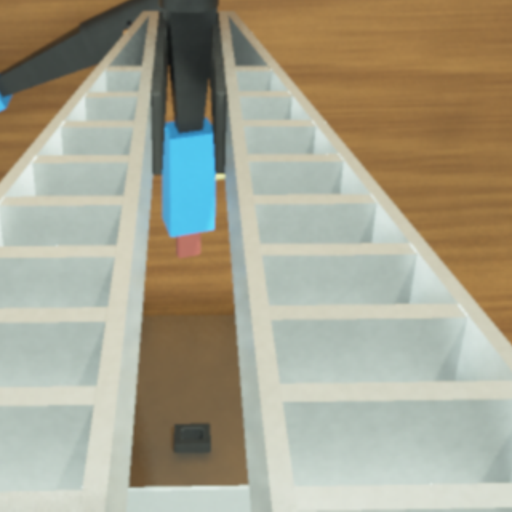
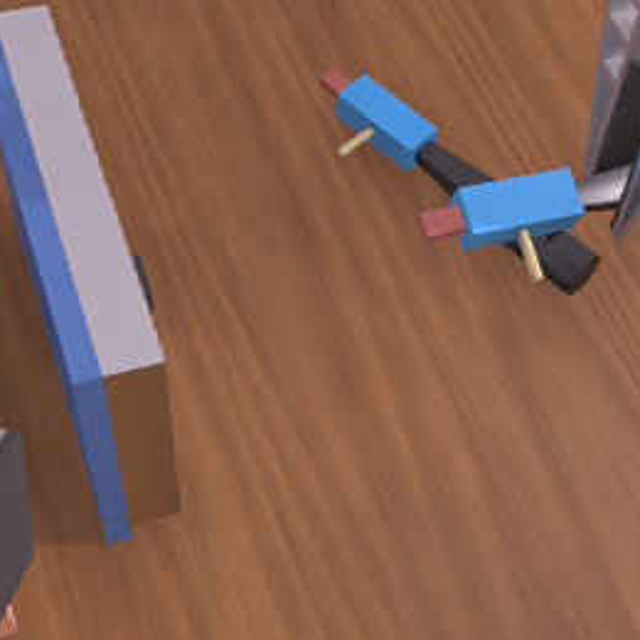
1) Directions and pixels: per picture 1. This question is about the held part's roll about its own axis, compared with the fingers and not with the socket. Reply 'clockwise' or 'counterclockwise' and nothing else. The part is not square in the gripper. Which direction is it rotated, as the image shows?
counterclockwise
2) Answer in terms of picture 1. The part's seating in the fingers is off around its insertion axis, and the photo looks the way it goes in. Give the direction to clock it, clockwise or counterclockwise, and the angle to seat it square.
clockwise, 16°
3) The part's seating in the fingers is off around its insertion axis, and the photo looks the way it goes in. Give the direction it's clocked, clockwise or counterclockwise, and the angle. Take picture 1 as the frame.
counterclockwise, 16°
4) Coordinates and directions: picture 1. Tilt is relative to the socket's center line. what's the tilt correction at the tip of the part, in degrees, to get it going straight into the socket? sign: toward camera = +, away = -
-2°
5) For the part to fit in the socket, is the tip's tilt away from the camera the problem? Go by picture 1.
No
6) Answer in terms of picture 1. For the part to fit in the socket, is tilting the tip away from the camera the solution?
Yes
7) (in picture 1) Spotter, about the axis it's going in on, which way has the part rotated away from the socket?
Counterclockwise
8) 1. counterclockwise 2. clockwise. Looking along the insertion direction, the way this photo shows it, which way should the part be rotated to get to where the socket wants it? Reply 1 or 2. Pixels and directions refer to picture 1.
2
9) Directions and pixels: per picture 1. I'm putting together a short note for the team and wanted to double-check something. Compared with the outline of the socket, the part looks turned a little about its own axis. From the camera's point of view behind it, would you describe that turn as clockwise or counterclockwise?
Counterclockwise
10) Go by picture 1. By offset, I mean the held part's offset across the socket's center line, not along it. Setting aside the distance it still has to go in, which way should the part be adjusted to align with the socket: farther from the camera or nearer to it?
Nearer
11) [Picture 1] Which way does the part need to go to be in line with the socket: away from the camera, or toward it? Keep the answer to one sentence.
It needs to go toward the camera.
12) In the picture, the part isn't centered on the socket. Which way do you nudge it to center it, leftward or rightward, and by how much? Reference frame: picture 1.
Rightward, 1.0 mm
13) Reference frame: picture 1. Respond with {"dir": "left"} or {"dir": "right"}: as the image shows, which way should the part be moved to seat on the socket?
{"dir": "right"}
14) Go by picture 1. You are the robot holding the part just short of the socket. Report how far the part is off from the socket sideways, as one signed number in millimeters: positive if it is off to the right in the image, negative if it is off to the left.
-1.0 mm
